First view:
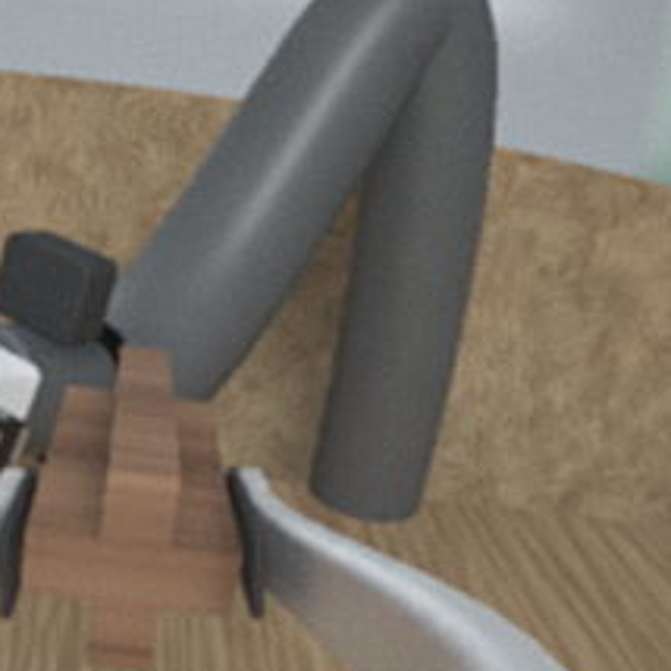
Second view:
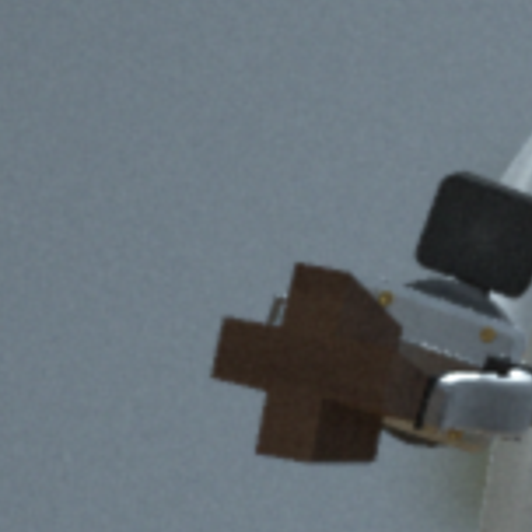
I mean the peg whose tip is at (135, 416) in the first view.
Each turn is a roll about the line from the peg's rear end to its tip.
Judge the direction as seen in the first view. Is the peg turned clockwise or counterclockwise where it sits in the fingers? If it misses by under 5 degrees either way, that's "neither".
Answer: Clockwise

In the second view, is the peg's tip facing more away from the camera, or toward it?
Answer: Toward

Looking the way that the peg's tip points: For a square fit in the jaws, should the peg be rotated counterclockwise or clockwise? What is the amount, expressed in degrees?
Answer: Counterclockwise, 7 degrees

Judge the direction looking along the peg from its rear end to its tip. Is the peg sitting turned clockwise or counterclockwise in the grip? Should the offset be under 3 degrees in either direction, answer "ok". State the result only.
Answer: Clockwise

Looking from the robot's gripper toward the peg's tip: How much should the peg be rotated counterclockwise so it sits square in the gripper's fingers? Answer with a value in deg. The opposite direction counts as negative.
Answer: 7
